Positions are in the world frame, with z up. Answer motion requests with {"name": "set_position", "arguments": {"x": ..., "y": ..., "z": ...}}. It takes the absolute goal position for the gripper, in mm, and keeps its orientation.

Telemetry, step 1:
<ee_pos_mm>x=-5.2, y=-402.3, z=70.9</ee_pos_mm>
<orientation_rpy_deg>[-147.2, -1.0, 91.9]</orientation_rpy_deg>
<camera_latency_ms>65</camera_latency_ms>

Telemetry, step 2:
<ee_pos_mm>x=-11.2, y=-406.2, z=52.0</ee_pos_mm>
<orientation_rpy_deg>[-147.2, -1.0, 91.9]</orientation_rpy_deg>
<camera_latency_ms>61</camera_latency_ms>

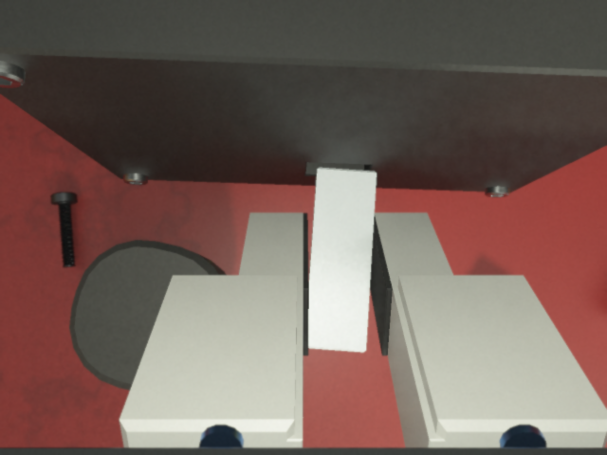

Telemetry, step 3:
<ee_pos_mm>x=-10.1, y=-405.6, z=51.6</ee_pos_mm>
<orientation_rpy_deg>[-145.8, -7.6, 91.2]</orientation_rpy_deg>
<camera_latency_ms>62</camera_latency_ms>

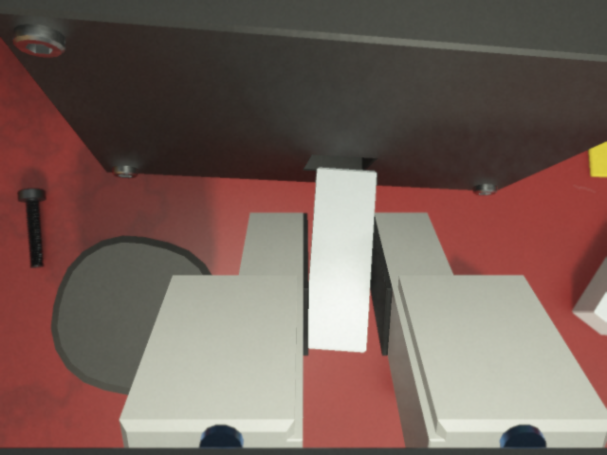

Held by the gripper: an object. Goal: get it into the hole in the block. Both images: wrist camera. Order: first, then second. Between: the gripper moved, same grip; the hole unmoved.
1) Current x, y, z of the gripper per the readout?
x=-10.1, y=-405.6, z=51.6
